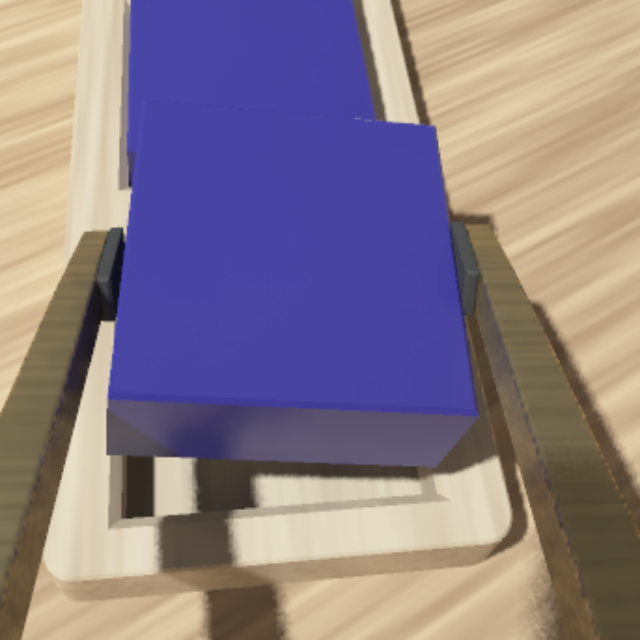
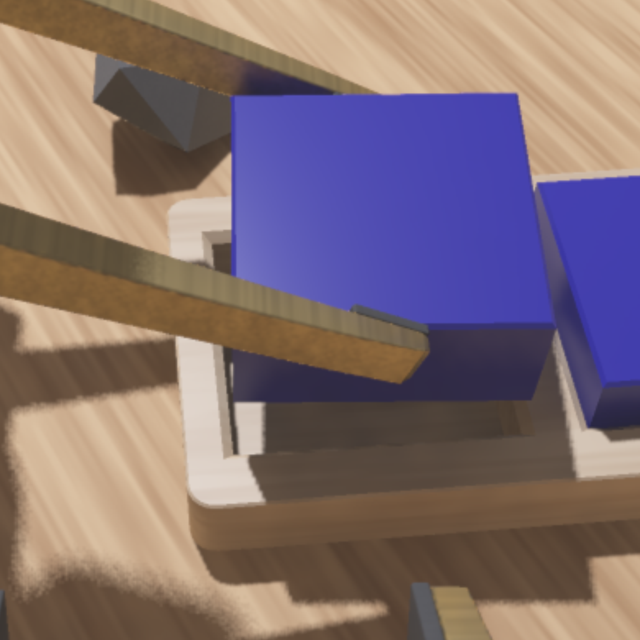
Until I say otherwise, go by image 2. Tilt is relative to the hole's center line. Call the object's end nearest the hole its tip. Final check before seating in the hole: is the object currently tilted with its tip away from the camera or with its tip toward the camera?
It is tilted with its tip 5° away from the camera.
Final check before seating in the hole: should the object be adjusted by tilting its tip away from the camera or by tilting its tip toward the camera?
It should be adjusted by tilting its tip 5° toward the camera.
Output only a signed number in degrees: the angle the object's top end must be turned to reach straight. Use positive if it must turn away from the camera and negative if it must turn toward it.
5
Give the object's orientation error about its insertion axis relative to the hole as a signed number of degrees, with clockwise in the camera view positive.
5°
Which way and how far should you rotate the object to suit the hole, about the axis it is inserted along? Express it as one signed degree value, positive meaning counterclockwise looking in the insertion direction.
+5°
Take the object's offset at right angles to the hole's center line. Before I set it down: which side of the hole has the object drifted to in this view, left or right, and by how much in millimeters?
Right, 2.0 millimeters
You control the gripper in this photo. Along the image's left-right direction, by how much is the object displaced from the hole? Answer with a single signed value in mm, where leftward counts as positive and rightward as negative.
-2.0 mm
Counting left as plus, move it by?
2.0 mm
